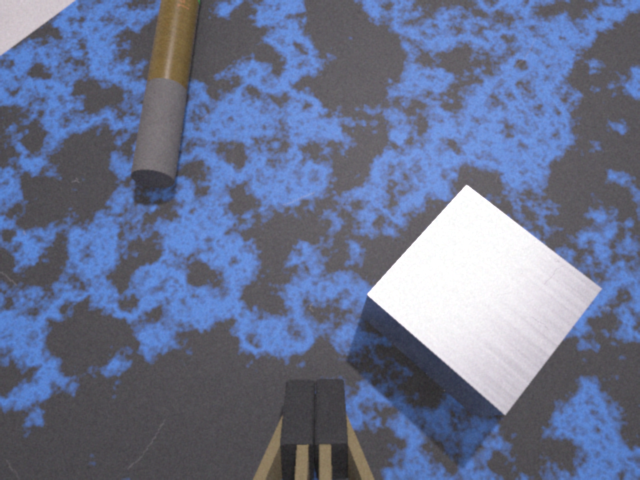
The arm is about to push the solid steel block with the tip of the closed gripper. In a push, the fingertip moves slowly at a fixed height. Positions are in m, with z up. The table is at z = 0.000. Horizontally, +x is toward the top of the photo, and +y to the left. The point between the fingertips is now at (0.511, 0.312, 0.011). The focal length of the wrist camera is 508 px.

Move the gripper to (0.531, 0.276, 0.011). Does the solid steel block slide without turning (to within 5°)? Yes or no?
Yes

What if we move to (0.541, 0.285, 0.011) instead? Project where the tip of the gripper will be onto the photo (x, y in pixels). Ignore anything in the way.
(392, 301)

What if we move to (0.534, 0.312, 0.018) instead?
(315, 320)
